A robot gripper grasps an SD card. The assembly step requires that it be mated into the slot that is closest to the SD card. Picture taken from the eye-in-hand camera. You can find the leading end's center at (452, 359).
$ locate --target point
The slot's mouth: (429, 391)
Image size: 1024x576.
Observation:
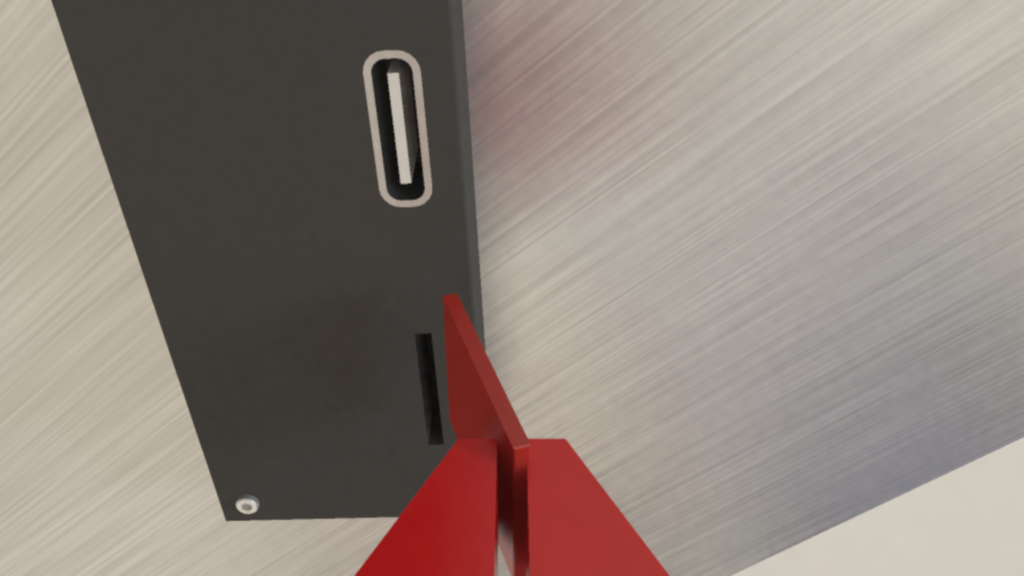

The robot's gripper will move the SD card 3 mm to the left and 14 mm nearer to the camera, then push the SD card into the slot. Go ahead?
Not yet. That move goes the wrong way. Tilt the SD card's tail end 18.2° to the left and 2.6° further from the camera, pivoting on its leading end. Turn it 2.0° anticlockwise, as seen from its tail end. Shift the SD card 3 mm to the left and 14 mm further from the camera. Then guide it straight in.
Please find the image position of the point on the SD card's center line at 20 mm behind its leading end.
(492, 449)
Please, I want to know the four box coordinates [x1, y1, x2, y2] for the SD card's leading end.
[442, 292, 462, 419]
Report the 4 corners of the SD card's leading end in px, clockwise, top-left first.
(442, 295), (456, 292), (462, 416), (449, 419)
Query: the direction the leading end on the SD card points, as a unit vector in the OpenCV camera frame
[-0.32, -0.54, 0.78]
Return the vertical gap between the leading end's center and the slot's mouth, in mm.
7
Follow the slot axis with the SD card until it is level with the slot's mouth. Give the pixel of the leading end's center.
(455, 328)
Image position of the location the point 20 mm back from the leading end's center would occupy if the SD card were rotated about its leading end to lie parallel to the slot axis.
(444, 455)
